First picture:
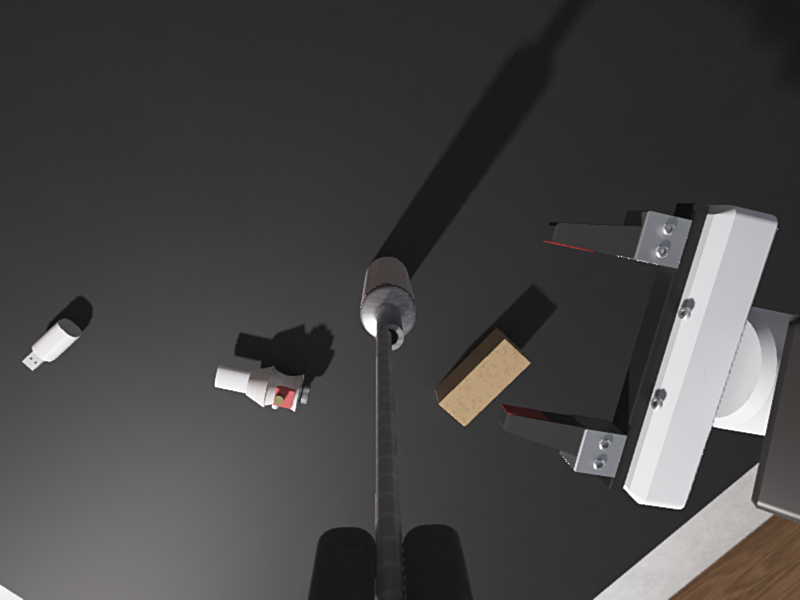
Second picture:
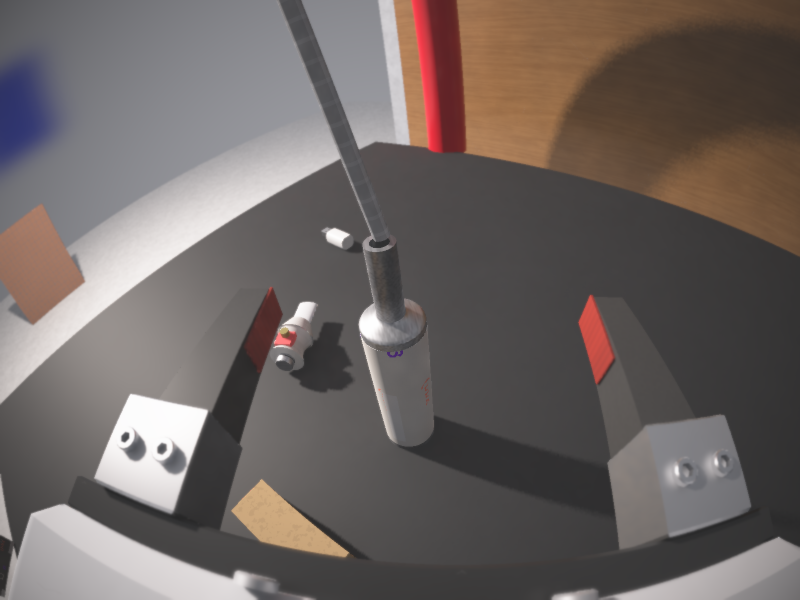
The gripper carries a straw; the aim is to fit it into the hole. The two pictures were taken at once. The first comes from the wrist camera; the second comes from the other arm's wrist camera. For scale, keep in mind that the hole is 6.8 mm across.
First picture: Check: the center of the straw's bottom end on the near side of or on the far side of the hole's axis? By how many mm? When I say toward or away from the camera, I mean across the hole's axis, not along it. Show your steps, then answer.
The first picture: leading end at (383, 335), hole at (389, 337)
The second picture: leading end at (381, 236), hole at (379, 242)
Let g be the gap along the axis, d the offset away from the first picture's camera, and s the offset to the right in the first picture
s ≈ -2.3 mm
In the first picture it looks -0.9 mm out along the axis: 0.31 g + 0.95 d + 0.02 s = -0.9
In the second picture it looks 1.8 mm out along the axis: 0.85 g - 0.01 d - 0.53 s = 1.8
Solving: g = 0.7 mm, d = -1.1 mm
Answer: 1.1 mm to the near side
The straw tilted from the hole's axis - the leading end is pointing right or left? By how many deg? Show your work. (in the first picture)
Leading end at (383, 335)
50 mm back along its center line: (385, 414)
If it were straight, that would be at (384, 387)
The difference has a component of 0.6 px right
At about 3.38 px/mm, that's 0.6 / 3.38 = 0.2 mm
Its back end leans asin(0.2 / 50) = 0° that way
Answer: 0°
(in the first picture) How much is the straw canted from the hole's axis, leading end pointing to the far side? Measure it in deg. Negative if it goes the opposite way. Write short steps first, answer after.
Leading end at (383, 335)
50 mm back along its center line: (385, 414)
If it were straight, that would be at (384, 387)
The difference has a component of 27.9 px to the far side
At about 3.12 px/mm, that's 27.9 / 3.12 = 8.9 mm
Its back end leans asin(8.9 / 50) = 10° that way, so its leading end points to the near side
Answer: -10
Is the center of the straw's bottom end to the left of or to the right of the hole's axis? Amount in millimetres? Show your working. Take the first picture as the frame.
Leading end at (383, 335), hole at (389, 337)
Gap along the axis ≈ 0.7 mm
Pushed straight in, it lands at (383, 334)
Its miss has a component of 5.9 px left
Scale that way ≈ 2.56 px/mm
Offset = 5.9 / 2.56 = 2.3 mm
Answer: 2.3 mm left
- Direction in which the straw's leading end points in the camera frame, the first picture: [-0.04, -0.41, 0.91]
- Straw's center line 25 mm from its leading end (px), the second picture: (355, 168)
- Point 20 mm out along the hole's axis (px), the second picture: (370, 185)
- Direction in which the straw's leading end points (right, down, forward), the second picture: [0.29, 0.70, 0.65]
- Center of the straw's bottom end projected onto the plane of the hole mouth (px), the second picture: (381, 238)
